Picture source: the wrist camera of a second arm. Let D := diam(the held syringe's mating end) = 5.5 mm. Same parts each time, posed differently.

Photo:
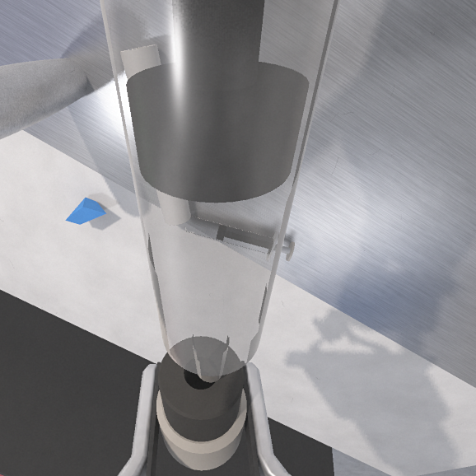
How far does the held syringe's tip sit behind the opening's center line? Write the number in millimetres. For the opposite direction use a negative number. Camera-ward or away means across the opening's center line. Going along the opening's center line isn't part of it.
-0.4

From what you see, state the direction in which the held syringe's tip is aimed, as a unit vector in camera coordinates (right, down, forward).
[0.02, 0.73, 0.69]

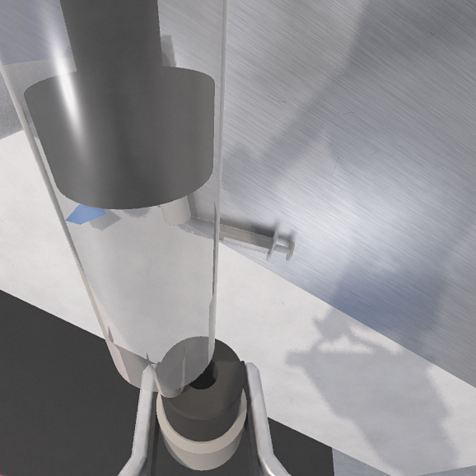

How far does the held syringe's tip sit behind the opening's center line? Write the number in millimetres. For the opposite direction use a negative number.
-2.3

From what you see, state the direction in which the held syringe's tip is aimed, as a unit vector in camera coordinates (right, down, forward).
[0.02, 0.75, 0.66]

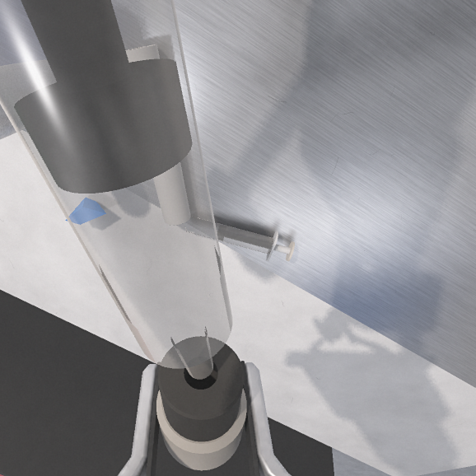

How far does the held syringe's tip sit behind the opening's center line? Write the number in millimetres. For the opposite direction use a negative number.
0.0

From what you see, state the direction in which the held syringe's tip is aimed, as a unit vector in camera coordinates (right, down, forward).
[0.19, 0.74, 0.65]

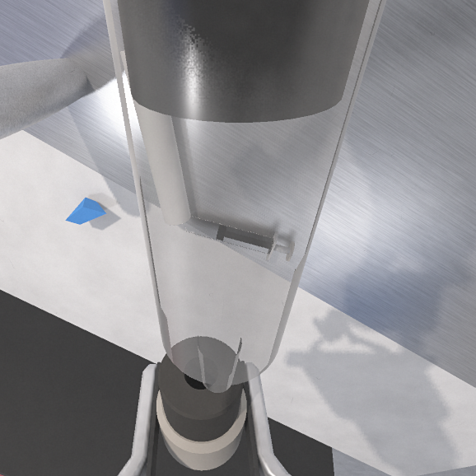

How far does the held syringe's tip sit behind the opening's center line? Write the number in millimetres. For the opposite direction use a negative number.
-4.8

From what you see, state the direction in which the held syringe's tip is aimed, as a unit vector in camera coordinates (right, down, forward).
[0.02, 0.74, 0.67]

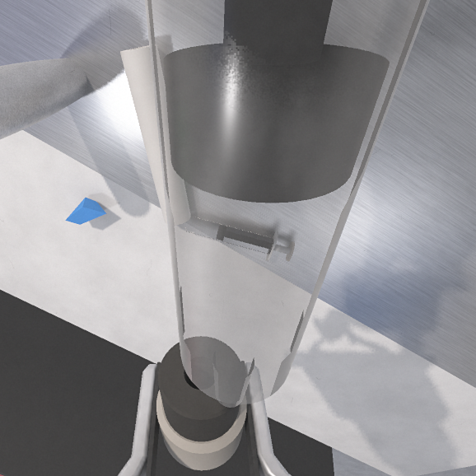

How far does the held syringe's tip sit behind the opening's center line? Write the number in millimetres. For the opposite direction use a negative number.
-4.7

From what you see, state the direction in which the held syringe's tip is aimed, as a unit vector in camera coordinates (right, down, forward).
[0.02, 0.75, 0.66]

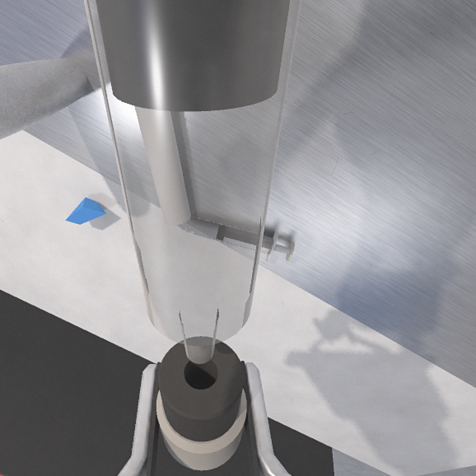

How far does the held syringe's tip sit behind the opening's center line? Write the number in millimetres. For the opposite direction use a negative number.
0.1

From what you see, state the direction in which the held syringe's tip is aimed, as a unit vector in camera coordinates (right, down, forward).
[0.02, 0.75, 0.66]

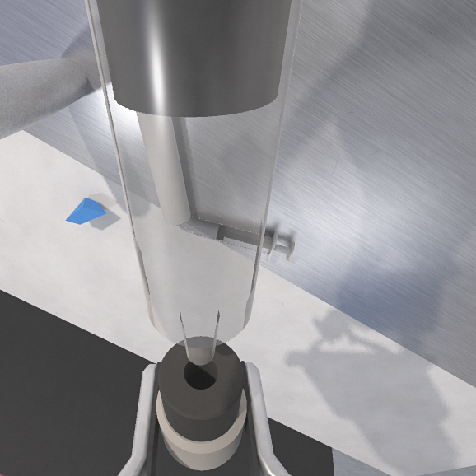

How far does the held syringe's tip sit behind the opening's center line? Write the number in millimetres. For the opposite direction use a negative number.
0.0

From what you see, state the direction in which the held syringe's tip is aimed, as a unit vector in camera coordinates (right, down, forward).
[0.02, 0.75, 0.66]

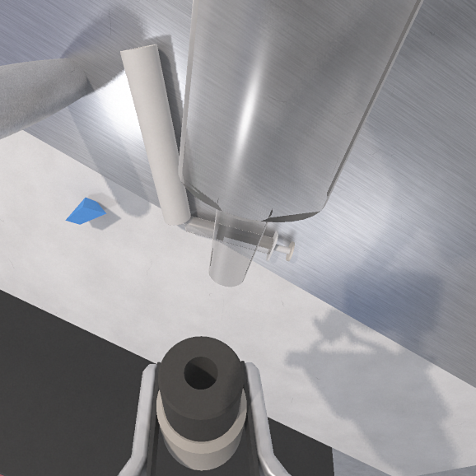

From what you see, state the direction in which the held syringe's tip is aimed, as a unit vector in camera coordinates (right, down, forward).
[-0.12, 0.74, 0.66]
